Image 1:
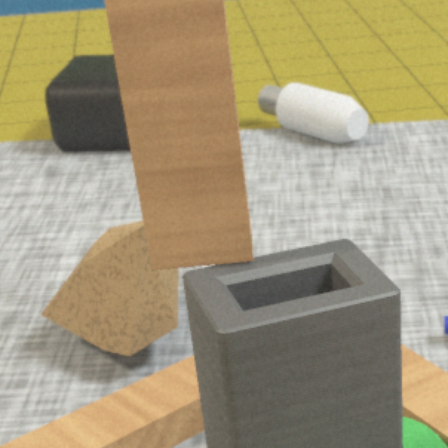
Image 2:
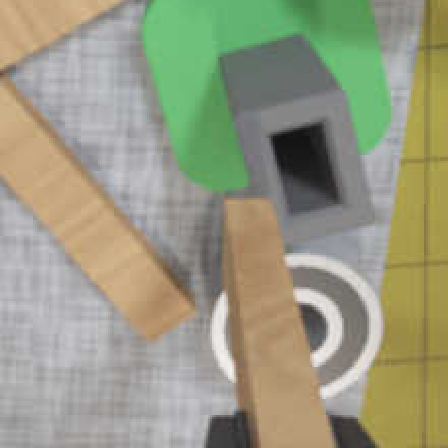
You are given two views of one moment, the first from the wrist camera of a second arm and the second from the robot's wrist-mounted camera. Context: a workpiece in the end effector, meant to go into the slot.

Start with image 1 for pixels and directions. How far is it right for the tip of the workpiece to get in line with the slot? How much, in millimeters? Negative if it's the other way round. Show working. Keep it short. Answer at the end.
Leading end at x=203, y=254, slot at x=289, y=280
Gap along the axis ≈ 0.3 mm
Pushed straight in, it lands at x=203, y=256
Its miss has a component of 82.6 px left
Scale that way ≈ 7.13 px/mm
Offset = 82.6 / 7.13 = 11.6 mm
Final answer: 11.6
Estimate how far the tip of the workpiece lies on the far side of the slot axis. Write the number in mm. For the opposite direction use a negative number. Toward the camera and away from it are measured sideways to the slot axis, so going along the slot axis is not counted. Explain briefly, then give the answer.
Image 1: leading end at x=203, y=254, slot at x=289, y=280
Image 2: leading end at x=246, y=236, slot at x=306, y=172
Let g be the gap along the axis, d the offset away from image 1's camera, and s the offset to the right in image 1
s ≈ -11.6 mm
In image 1 it looks 4.6 mm out along the axis: 0.89 g + 0.45 d + 0.02 s = 4.6
In image 2 it looks -14.0 mm across the axis (right is positive): -0.92 d + 0.4 s = -14.0
Solving: g = 0.3 mm, d = 10.2 mm
Final answer: 10.2
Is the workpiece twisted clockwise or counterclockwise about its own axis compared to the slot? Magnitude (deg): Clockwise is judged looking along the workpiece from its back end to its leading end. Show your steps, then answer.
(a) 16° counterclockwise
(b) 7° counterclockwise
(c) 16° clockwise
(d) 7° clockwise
Across its leading end, its midline runs from x=153, y=259 to x=252, y=250
Matched to the slot, that would run from x=154, y=264 to x=250, y=244
So it's rolled about 16° clockwise
Final answer: c
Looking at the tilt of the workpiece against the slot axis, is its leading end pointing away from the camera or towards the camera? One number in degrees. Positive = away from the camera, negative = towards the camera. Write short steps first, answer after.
Leading end at x=203, y=254
30 mm back along its center line: x=172, y=41
If it were straight, that would be at x=175, y=42
The difference has a component of 1.0 px away from the camera
At about 1.95 px/mm, that's 1.0 / 1.95 = 0.5 mm
Its back end leans asin(0.5 / 30) = 1° that way, so its leading end points towards the camera
Final answer: -1
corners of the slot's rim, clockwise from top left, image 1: x=225, y=278, x=330, y=256, x=354, y=282, x=244, y=306
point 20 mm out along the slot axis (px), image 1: x=277, y=139
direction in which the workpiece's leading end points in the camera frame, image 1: [0.04, 0.85, 0.53]
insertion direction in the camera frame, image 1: [0.03, 0.84, 0.54]
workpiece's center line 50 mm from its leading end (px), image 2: x=279, y=424
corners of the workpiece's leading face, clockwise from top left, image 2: x=225, y=198, x=270, y=198, x=266, y=272, x=222, y=272
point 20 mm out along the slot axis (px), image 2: x=328, y=222
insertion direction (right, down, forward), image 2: [0.02, -0.31, 0.95]
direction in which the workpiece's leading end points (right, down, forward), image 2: [0.03, -0.32, 0.95]
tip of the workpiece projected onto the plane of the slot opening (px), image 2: x=246, y=235
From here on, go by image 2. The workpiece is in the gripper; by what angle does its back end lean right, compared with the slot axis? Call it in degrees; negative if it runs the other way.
-1
